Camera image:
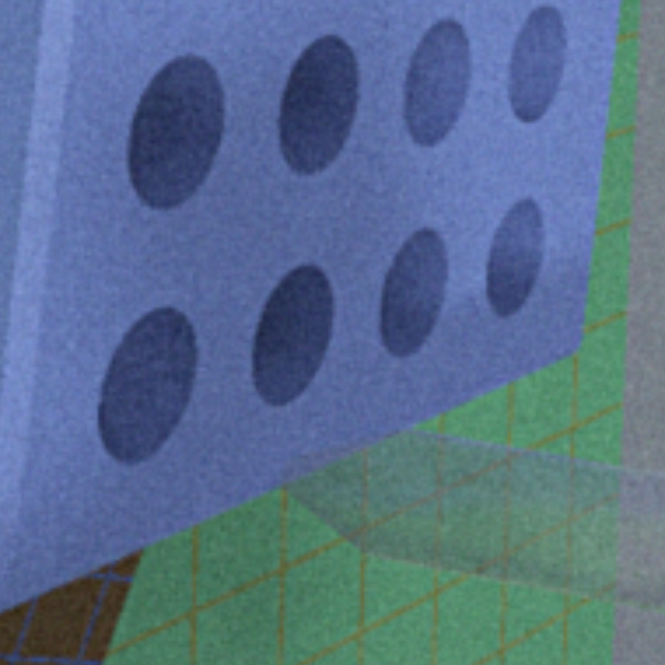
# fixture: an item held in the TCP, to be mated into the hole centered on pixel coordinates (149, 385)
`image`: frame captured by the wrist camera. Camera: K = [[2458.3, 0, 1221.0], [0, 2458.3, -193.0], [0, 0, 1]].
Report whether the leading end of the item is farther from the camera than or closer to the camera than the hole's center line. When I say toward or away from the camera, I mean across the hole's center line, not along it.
Farther
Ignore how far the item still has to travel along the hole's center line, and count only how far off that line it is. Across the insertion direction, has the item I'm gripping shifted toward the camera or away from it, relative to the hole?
It has shifted away from the camera.
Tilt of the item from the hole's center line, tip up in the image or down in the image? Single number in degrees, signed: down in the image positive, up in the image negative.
0
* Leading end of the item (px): (289, 473)
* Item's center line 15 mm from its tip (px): (471, 507)
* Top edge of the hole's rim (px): (172, 307)
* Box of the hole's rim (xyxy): [98, 306, 197, 464]
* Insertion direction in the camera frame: [-0.97, -0.12, 0.20]
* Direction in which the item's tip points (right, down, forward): [-0.97, -0.11, 0.20]
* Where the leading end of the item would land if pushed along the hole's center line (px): (227, 462)
